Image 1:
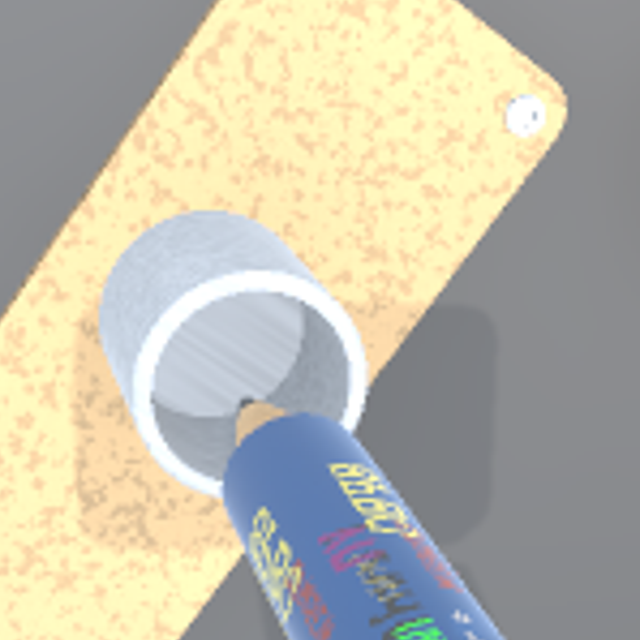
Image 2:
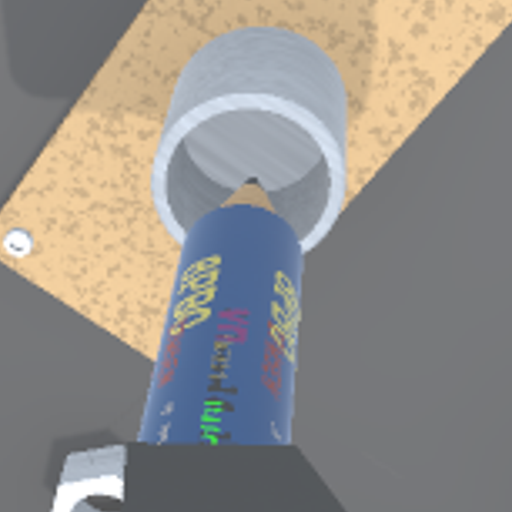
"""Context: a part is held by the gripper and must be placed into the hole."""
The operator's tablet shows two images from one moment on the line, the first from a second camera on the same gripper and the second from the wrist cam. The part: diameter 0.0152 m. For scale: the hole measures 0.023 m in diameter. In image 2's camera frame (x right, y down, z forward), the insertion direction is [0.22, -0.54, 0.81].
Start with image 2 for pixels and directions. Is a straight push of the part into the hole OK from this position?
Yes. It's lined up and straight, so slide it straight in.
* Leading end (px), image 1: (245, 402)
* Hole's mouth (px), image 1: (251, 389)
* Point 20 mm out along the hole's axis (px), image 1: (292, 453)
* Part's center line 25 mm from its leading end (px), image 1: (298, 488)
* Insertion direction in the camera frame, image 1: [-0.18, -0.42, 0.89]
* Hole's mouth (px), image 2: (246, 185)
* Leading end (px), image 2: (252, 181)
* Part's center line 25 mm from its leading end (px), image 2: (240, 263)
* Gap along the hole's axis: 0.0010 m
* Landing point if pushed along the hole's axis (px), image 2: (253, 178)
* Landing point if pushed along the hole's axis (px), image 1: (244, 399)
